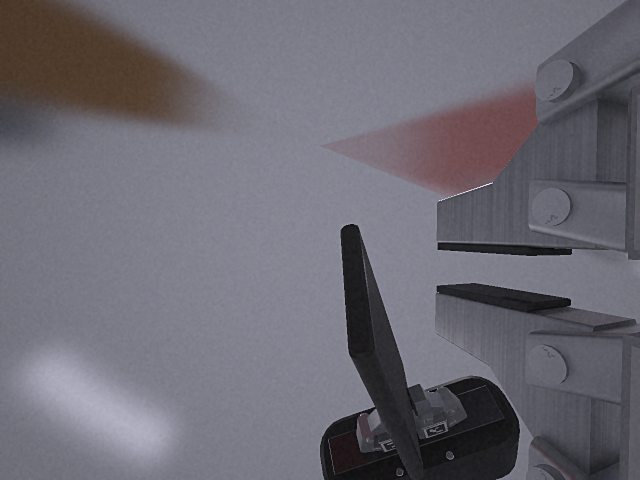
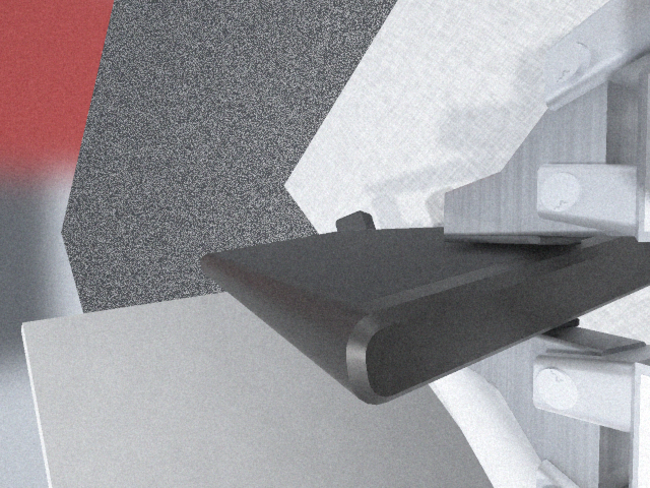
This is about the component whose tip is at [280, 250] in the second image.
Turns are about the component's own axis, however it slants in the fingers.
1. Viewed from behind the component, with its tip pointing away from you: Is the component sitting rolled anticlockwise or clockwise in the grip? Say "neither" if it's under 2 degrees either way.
anticlockwise

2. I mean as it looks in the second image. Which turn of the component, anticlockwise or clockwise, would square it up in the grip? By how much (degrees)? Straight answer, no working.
clockwise, 10 degrees

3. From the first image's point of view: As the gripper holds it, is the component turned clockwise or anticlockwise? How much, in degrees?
clockwise, 10 degrees

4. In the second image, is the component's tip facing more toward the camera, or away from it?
away
